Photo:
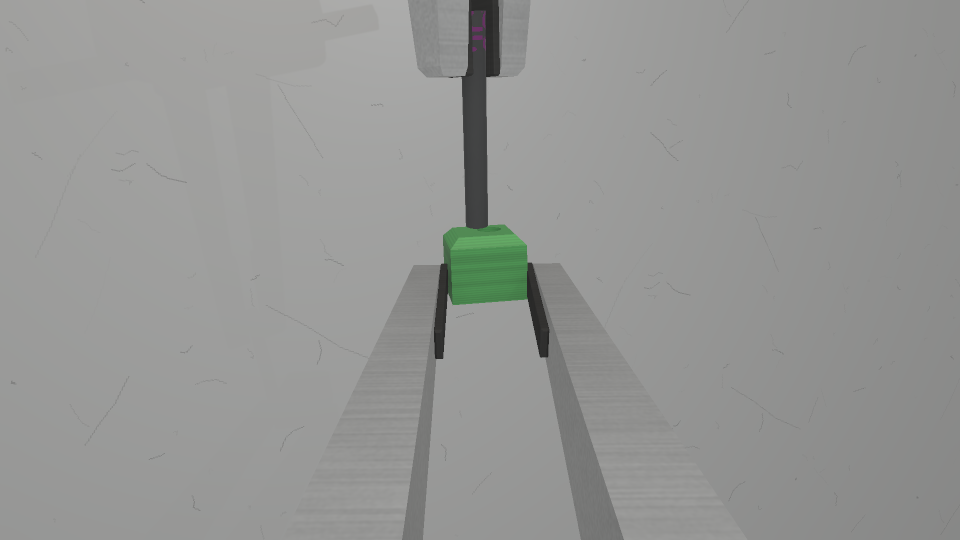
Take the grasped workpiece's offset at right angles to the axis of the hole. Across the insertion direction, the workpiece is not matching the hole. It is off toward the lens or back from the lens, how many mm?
Toward the lens, 18 mm.
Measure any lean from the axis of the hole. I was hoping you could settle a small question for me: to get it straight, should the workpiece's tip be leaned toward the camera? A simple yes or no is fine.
Yes
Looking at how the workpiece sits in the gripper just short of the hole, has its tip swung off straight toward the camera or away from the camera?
Its tip has swung 8° away from the camera.
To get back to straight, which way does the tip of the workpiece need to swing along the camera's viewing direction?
Toward the camera
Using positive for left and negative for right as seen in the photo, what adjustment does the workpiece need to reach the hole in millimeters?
-3 mm
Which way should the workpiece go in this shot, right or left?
It should go right.
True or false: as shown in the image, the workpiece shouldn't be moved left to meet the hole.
True
